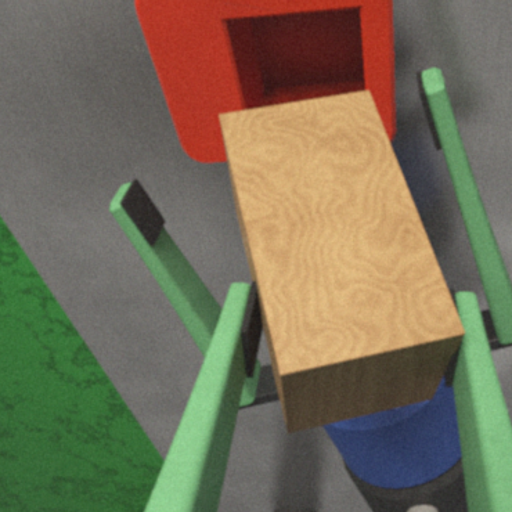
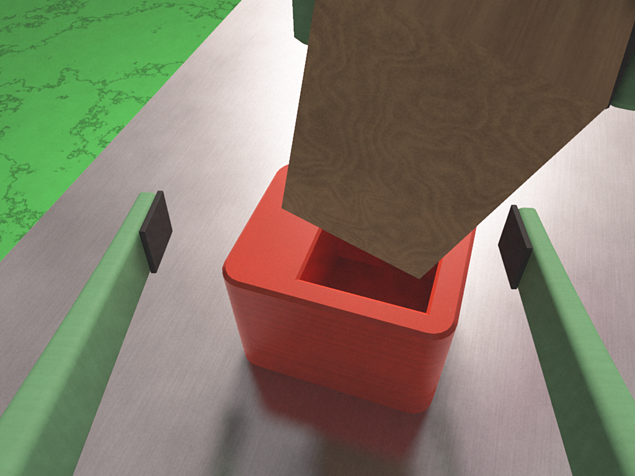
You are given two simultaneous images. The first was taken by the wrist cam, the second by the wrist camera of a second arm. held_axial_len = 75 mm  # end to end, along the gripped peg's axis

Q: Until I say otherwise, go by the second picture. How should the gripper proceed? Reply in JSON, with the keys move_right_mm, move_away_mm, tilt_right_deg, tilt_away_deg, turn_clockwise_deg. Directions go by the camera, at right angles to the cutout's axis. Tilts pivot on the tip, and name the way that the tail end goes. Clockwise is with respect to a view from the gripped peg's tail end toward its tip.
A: {"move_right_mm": 0.9, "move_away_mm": 5.6, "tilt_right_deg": -12, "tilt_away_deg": 18, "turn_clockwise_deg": -6}

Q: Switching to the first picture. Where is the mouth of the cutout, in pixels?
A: [301, 81]

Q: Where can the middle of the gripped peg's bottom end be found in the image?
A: [297, 156]

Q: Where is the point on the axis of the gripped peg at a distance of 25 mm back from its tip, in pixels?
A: [317, 224]

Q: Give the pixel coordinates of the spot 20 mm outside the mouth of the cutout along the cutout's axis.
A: [296, 114]

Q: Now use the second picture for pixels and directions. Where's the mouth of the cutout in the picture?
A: [377, 246]

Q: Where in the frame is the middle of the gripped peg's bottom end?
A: [380, 183]

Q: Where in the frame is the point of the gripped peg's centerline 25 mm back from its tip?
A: [406, 133]

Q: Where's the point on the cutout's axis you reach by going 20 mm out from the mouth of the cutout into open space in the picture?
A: [381, 203]

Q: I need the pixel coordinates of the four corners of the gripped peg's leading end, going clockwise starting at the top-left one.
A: [345, 98], [470, 161], [419, 279], [281, 208]

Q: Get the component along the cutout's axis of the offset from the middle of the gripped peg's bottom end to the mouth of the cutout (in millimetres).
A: 33

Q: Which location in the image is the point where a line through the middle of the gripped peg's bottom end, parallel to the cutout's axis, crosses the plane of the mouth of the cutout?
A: [374, 259]

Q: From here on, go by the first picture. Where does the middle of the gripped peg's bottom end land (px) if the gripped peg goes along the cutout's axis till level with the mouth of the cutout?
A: [304, 98]
